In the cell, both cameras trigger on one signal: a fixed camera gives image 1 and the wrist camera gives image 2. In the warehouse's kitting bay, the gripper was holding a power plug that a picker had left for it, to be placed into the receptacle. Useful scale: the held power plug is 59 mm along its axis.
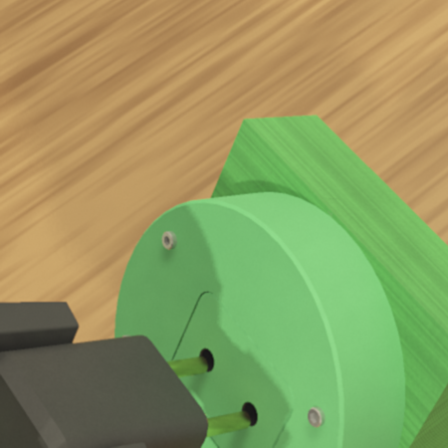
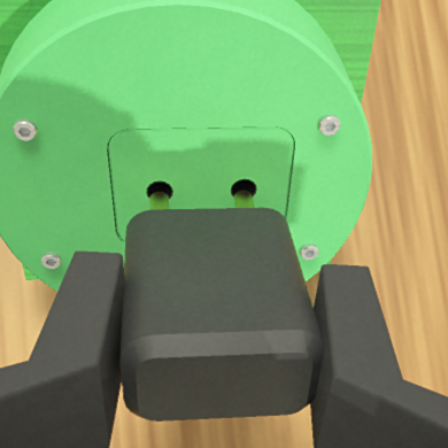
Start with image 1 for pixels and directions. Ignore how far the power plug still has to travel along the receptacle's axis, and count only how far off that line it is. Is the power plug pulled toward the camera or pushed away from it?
pushed

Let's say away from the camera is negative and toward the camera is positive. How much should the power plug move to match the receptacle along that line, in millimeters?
+1.5 mm

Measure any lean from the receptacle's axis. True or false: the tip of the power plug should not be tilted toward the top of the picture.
False

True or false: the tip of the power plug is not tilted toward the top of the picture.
True

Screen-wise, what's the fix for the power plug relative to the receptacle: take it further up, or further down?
Take it further up on the screen.

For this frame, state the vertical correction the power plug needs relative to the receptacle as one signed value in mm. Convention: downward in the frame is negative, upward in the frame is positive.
+0.9 mm

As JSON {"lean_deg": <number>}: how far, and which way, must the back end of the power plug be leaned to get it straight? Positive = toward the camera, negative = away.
{"lean_deg": -5}
